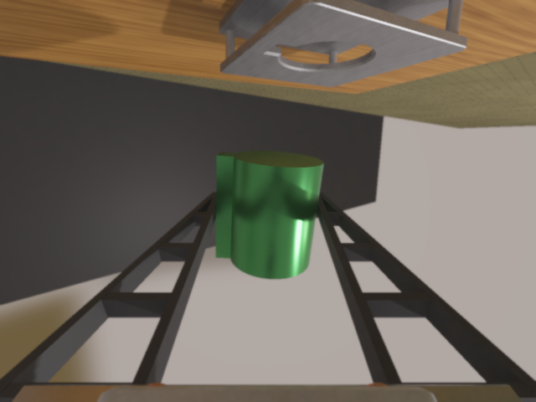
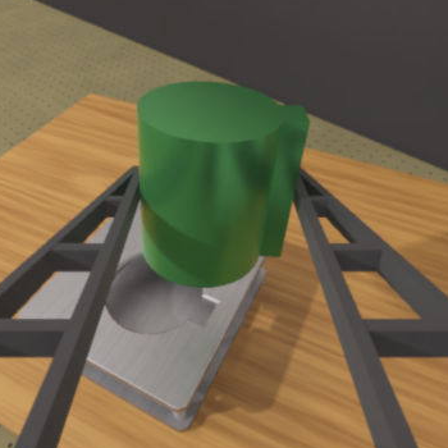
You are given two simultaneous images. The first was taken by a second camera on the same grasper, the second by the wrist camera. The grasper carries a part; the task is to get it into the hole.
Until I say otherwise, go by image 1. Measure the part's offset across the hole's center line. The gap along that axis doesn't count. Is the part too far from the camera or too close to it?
Too close to the camera, by 15 mm.

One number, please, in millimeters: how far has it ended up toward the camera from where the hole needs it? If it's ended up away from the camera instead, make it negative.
+15 mm

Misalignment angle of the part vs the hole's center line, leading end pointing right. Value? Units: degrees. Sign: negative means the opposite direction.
4.6

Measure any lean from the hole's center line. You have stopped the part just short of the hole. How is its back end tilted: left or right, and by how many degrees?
Left, 4.6°

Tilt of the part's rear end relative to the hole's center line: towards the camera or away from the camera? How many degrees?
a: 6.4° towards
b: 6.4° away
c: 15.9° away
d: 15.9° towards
b

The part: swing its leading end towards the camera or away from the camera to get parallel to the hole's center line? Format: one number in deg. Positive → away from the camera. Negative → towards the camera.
6.4

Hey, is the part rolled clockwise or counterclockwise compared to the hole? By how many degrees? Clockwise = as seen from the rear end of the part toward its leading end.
counterclockwise, 26.8°

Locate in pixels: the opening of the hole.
[324, 59]

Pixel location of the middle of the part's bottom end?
[278, 157]

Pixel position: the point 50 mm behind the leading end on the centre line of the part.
[269, 253]

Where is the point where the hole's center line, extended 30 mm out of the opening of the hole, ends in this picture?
[321, 125]

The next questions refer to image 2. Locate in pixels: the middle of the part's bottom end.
[201, 242]

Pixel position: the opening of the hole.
[155, 287]

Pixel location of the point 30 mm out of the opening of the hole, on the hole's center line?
[148, 243]

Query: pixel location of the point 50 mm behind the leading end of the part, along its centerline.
[210, 111]

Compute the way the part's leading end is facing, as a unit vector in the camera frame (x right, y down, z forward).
[-0.07, 0.83, 0.55]

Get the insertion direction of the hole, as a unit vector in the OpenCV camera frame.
[-0.01, 0.76, 0.65]

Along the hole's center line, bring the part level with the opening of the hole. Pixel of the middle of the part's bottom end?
[203, 313]

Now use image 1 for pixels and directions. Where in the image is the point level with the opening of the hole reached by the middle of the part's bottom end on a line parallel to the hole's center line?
[279, 49]
